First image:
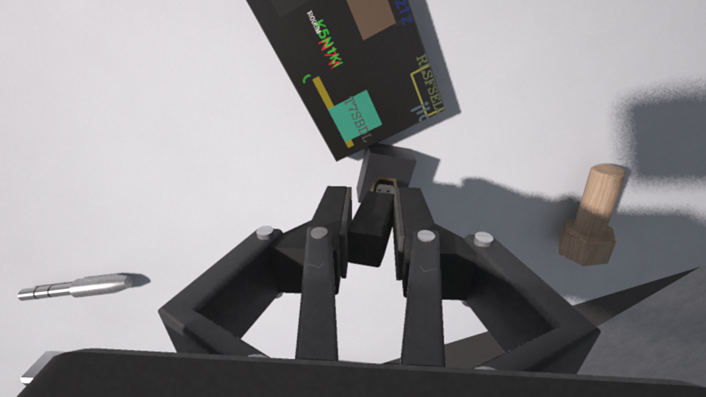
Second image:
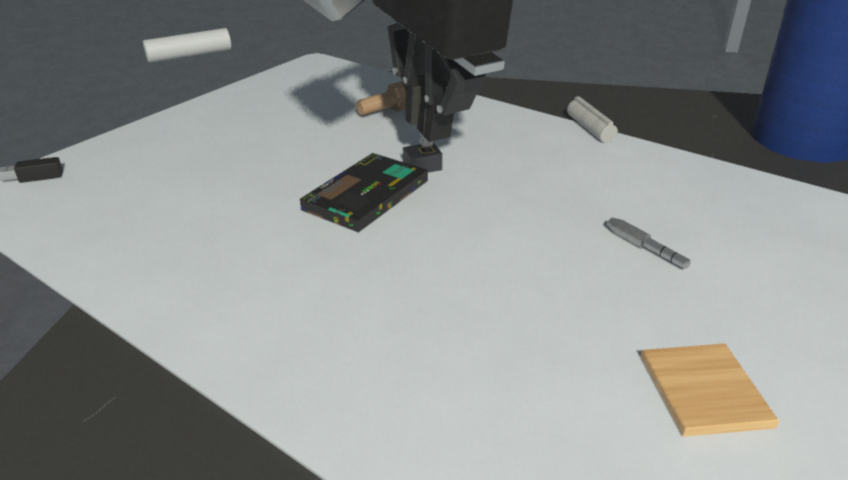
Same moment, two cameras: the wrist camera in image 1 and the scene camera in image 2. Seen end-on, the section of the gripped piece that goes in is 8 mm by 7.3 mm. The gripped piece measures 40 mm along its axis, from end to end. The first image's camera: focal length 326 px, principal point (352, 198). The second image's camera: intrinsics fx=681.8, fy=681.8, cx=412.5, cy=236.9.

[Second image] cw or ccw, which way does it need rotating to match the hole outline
cw
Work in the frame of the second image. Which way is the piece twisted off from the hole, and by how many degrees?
Counterclockwise, 12°
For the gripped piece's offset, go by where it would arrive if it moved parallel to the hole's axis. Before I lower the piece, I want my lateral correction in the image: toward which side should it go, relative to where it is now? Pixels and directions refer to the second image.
The right.
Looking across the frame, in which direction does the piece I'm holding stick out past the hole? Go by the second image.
To the left.
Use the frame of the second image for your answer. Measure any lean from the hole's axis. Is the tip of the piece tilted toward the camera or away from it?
away
